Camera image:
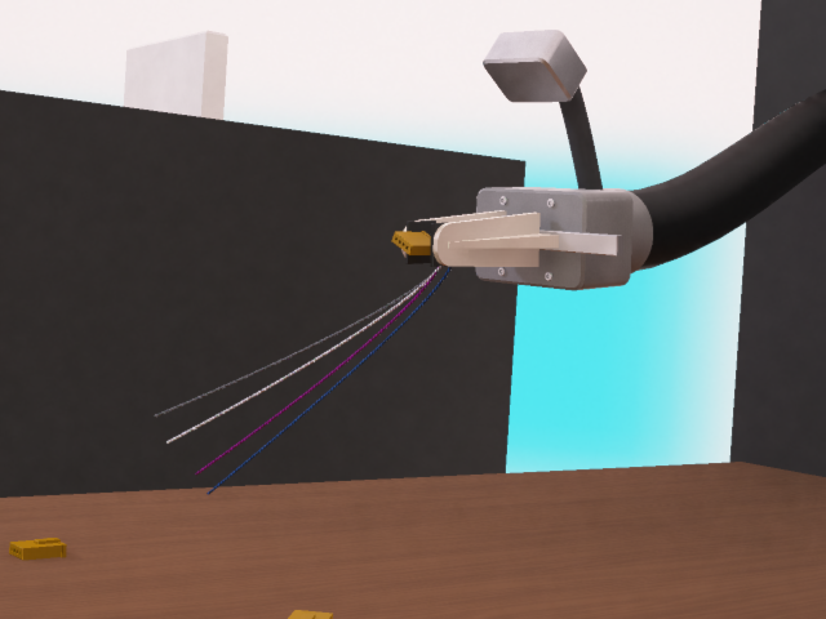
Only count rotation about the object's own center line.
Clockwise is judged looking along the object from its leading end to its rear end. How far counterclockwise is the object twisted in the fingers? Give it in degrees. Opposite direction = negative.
-24
